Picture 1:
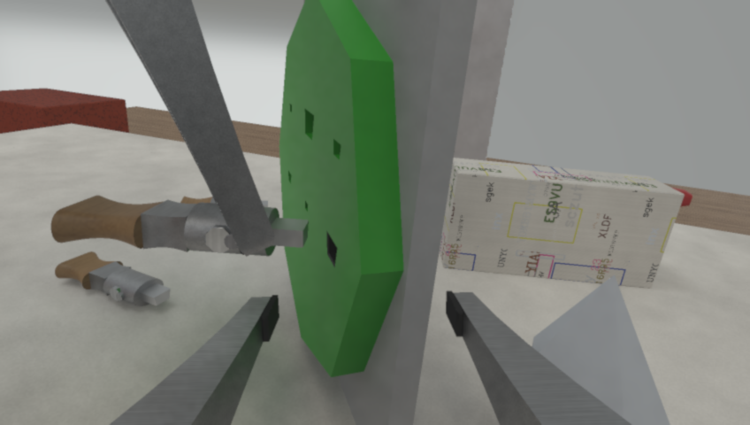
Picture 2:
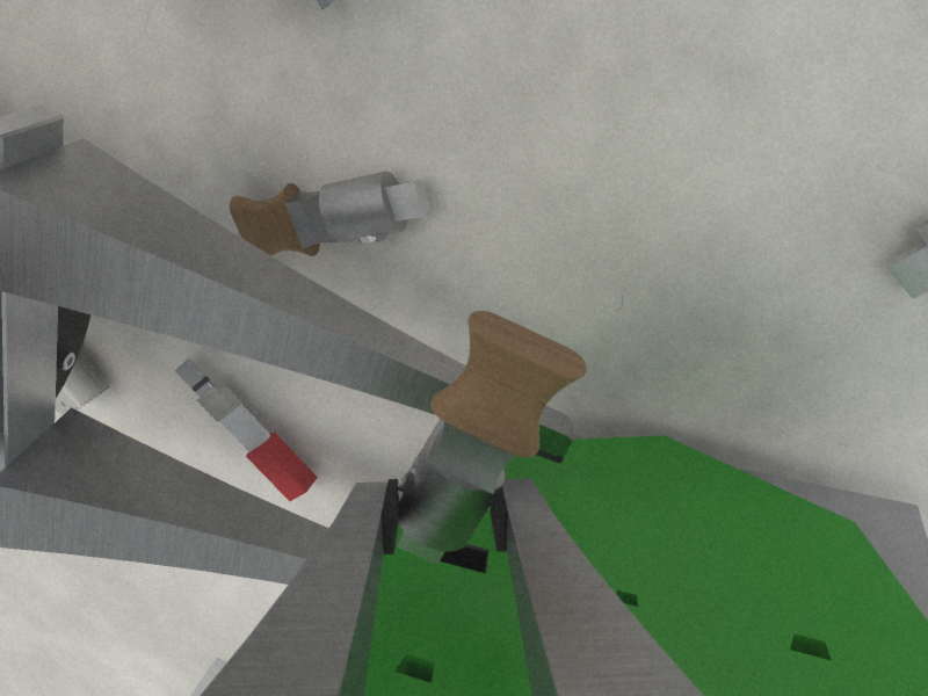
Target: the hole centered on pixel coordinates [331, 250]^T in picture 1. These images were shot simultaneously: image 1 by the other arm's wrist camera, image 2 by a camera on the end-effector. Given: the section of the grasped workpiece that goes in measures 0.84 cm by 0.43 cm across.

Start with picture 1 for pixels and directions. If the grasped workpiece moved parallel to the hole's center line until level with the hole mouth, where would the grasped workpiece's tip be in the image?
(339, 231)
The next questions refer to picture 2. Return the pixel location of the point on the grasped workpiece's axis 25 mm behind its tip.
(464, 462)
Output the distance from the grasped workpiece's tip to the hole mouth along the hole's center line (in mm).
8
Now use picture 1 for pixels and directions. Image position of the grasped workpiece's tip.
(305, 234)
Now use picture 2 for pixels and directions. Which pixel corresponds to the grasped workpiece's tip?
(419, 547)
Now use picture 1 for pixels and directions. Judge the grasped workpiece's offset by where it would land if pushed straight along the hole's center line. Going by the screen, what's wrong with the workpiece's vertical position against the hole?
It's high
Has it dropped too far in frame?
No
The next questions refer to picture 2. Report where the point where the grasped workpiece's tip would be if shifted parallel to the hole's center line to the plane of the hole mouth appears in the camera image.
(421, 577)
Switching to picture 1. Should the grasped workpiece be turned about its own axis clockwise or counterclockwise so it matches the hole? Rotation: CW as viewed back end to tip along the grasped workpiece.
clockwise
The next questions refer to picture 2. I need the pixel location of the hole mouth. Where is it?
(465, 555)
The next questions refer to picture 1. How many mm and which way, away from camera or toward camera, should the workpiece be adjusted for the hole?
9 mm away from the camera.
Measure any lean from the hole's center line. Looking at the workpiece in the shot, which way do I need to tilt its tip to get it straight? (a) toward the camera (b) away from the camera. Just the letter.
b
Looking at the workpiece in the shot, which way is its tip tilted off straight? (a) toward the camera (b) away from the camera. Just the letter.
a
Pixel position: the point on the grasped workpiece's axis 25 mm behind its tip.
(198, 226)
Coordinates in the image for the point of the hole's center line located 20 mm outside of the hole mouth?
(251, 256)
